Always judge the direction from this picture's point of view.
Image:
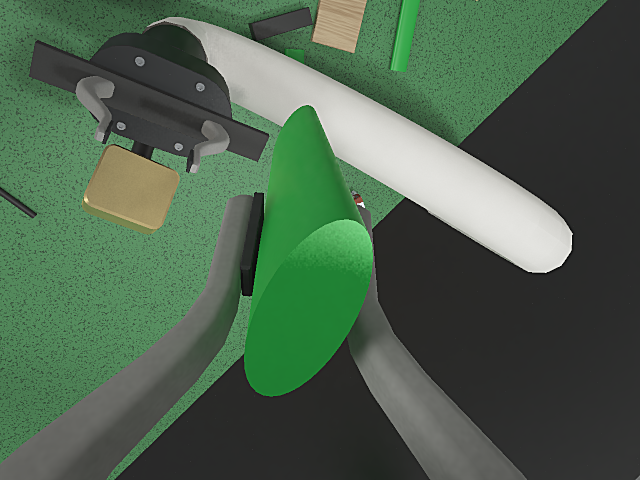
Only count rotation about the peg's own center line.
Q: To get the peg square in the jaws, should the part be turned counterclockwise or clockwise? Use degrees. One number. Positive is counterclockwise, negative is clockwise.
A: 20.1
